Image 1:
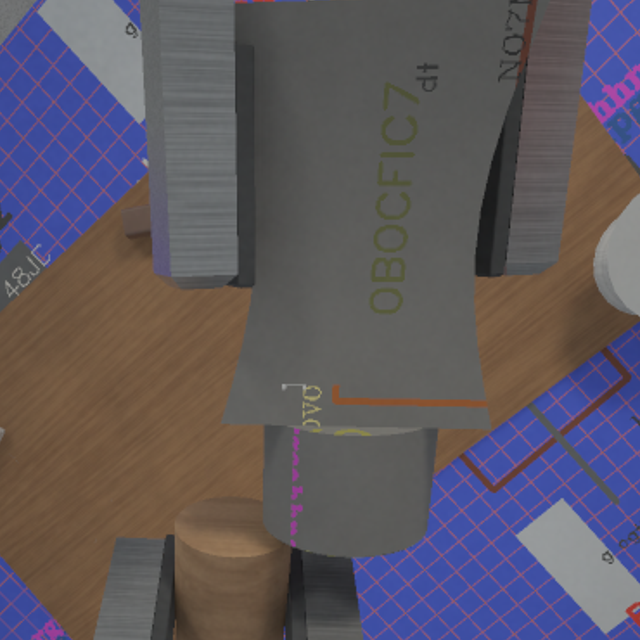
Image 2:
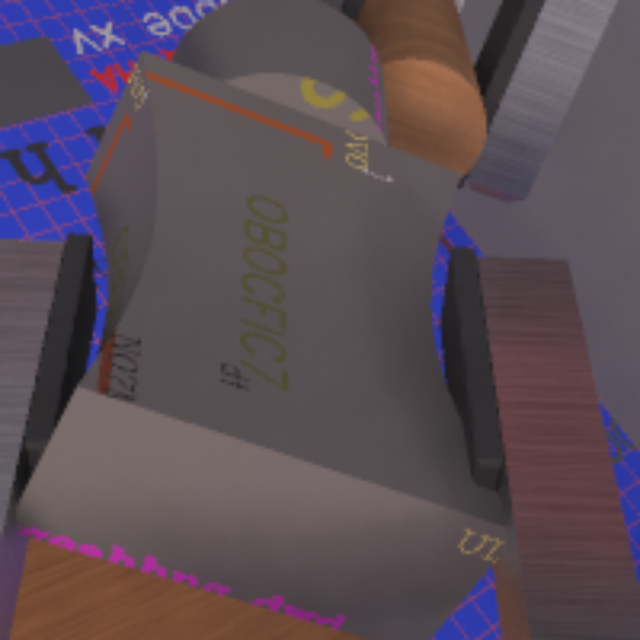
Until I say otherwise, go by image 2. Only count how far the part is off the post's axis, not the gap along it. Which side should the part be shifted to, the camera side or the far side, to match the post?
The far side, 8 mm.
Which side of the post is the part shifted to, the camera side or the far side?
The camera side, 8 mm.
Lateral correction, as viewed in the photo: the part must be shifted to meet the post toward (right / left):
Right
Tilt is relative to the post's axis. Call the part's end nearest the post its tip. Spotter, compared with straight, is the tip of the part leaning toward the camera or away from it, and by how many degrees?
Toward the camera, 7°
